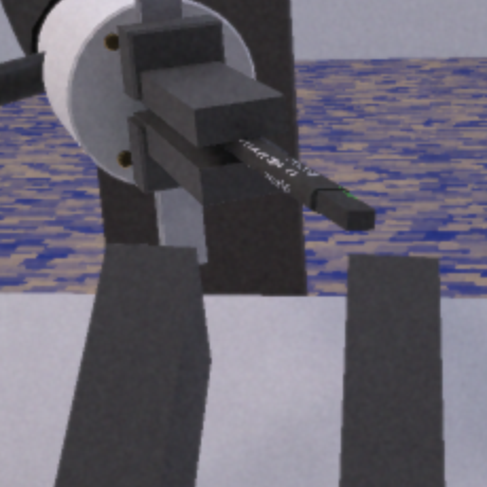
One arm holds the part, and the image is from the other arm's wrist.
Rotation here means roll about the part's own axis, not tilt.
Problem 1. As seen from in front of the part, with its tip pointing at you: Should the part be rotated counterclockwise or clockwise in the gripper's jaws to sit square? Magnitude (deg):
10° counterclockwise
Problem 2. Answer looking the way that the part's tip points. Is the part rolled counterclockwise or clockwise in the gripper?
counterclockwise
